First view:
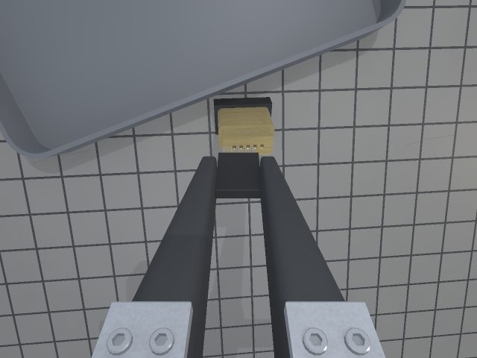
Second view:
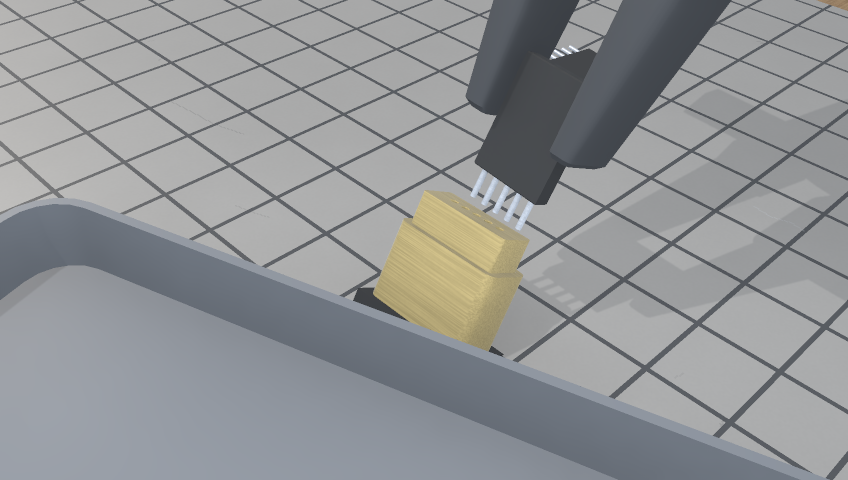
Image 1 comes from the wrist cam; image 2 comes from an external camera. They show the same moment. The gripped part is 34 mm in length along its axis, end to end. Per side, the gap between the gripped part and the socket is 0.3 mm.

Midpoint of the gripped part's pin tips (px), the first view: (238, 148)
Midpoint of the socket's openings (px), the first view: (248, 146)
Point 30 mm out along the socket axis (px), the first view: (255, 186)
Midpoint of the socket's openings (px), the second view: (476, 214)
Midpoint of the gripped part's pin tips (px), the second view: (495, 212)
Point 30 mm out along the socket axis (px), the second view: (530, 91)
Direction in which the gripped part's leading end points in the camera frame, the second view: [-0.40, 0.85, 0.35]
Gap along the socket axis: 3.1 mm
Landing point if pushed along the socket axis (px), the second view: (489, 224)
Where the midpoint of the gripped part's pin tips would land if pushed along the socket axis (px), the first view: (238, 144)

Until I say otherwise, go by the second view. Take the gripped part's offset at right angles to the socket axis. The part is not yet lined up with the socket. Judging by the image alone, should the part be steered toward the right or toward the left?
Toward the left

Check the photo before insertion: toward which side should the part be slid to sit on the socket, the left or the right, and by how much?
The left, 3.5 mm

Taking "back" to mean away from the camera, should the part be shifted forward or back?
back

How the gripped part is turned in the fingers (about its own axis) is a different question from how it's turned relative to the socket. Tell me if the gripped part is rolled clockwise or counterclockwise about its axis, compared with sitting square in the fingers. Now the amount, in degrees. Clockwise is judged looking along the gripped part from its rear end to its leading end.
0°

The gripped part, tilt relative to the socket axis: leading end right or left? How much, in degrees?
Left, 3°

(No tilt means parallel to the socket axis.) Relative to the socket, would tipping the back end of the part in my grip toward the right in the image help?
No

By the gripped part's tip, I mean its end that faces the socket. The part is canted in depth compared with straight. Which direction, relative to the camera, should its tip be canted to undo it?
Toward the camera
